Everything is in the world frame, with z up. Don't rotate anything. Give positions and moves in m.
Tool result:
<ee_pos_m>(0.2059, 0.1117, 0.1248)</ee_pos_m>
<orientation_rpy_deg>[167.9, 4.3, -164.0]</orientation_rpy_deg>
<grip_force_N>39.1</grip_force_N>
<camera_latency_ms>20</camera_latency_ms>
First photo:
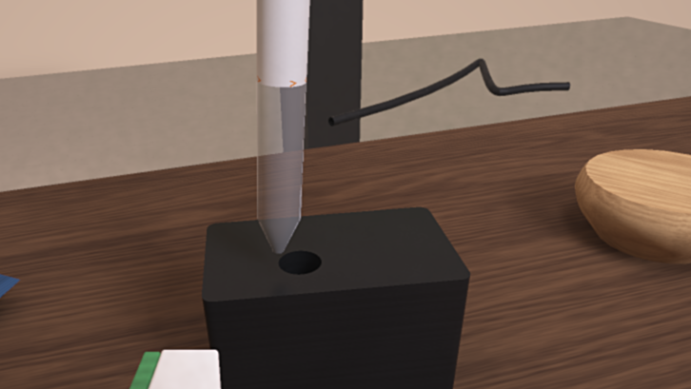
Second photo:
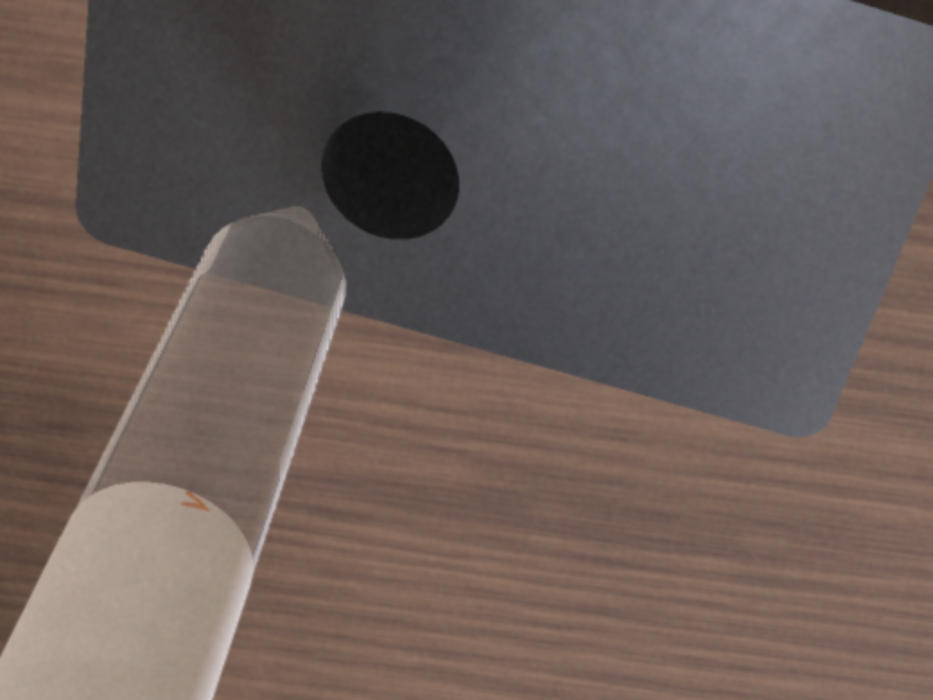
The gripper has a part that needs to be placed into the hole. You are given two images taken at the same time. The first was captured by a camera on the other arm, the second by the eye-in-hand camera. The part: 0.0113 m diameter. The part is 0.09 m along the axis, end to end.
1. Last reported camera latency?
20 ms
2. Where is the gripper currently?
(0.2059, 0.1117, 0.1248)
